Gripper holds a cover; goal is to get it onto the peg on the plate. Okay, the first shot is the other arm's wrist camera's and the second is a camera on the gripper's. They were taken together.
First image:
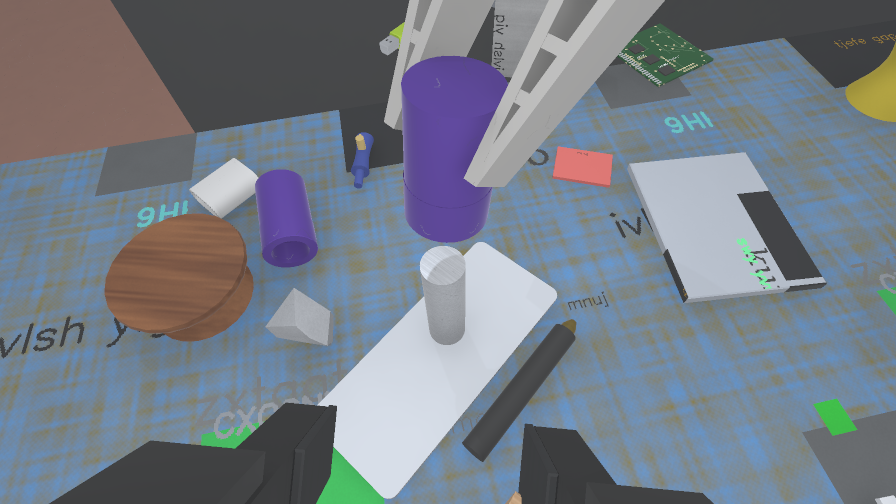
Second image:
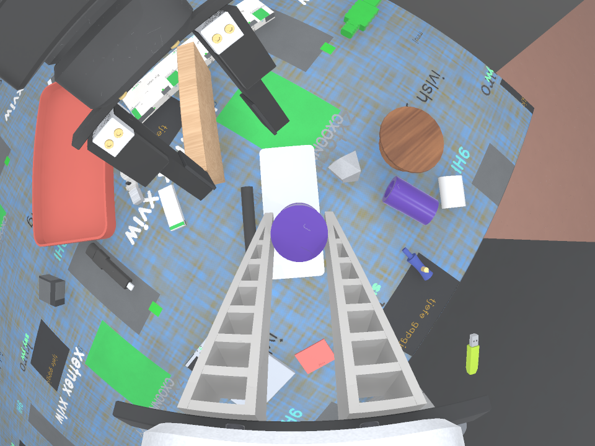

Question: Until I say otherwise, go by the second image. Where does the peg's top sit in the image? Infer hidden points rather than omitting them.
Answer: (298, 220)

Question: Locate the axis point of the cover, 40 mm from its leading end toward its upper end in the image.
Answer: (299, 232)

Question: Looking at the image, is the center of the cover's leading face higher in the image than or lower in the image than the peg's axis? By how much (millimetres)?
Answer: lower, 3.6 mm

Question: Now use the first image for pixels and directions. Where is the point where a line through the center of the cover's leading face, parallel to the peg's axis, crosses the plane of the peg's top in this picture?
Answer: (448, 257)

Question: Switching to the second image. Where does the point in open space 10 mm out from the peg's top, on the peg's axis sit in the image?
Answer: (298, 219)

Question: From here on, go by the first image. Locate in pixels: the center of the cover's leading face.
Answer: (446, 210)

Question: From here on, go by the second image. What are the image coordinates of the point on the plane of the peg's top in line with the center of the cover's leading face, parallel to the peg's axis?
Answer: (299, 225)

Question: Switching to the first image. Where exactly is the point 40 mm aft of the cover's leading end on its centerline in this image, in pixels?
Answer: (453, 101)

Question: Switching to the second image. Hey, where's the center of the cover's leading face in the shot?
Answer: (299, 224)

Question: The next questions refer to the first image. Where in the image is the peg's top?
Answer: (442, 264)

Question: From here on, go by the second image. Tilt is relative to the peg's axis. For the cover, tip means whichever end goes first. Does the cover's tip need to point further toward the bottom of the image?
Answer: Yes

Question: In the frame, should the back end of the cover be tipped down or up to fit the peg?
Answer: up

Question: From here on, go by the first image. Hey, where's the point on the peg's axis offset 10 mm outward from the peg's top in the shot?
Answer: (441, 250)

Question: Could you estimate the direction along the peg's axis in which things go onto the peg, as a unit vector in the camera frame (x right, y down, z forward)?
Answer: [0.03, 0.54, 0.84]

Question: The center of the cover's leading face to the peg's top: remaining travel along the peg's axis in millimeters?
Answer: 28.2 mm

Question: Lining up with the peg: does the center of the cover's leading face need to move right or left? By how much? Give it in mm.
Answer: left, 2.3 mm
